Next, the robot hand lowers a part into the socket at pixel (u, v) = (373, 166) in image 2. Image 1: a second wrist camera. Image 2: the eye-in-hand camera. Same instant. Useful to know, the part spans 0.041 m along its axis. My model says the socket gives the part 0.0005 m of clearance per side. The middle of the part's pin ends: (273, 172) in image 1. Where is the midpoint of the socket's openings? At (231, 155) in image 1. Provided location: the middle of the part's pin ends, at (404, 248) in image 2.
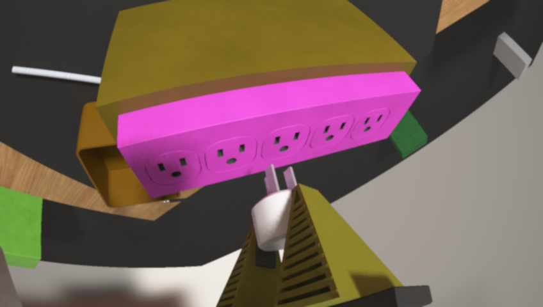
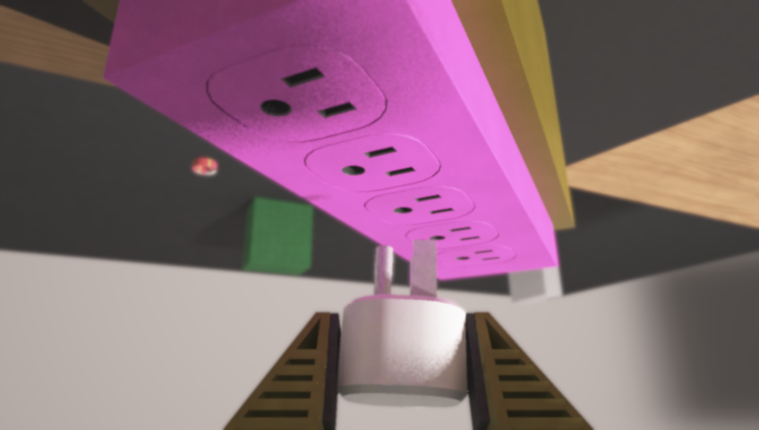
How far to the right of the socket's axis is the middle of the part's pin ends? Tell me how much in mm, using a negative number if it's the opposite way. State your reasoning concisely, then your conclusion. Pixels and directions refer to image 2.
Leading end at (404, 248), socket at (373, 166)
Gap along the axis ≈ 17.5 mm
Pushed straight in, it lands at (403, 191)
Its miss has a component of 29.6 px to the right
Scale that way ≈ 3.55 px/mm
Offset = 29.6 / 3.55 = 8.3 mm
Answer: 8.3
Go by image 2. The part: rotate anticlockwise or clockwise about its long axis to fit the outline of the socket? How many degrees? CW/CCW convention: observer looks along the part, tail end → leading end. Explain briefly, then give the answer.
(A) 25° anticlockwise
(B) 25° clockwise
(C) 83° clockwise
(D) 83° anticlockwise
Across its leading end, its midline runs from (376, 247) to (433, 249)
Matched to the socket, that would run from (379, 252) to (431, 244)
So it's rolled about 25° clockwise
Answer: A
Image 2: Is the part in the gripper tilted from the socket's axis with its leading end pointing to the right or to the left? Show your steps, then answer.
Leading end at (404, 248)
30 mm back along its center line: (402, 355)
If it were straight, that would be at (408, 357)
The difference has a component of 6.1 px to the left
At about 3.82 px/mm, that's 6.1 / 3.82 = 1.6 mm
Its tail end leans asin(1.6 / 30) = 3° that way, so its leading end points to the right
Answer: right
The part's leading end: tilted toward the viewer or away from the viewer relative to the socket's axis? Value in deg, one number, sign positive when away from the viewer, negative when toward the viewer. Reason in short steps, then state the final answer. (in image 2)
If it were straight, the part would be seen about 74° from end-on
It's seen about 67° from end-on
Its tail end leans 74 - 67 = 7° toward the viewer, so its leading end points away from the viewer
Answer: 7
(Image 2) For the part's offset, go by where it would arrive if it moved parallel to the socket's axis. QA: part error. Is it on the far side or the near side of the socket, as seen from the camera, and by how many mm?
Far side, 18.0 mm
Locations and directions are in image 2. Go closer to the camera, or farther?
Closer.
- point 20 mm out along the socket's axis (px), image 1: (241, 185)
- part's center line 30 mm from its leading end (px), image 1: (285, 222)
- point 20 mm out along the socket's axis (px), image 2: (373, 238)
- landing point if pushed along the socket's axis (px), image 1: (263, 148)
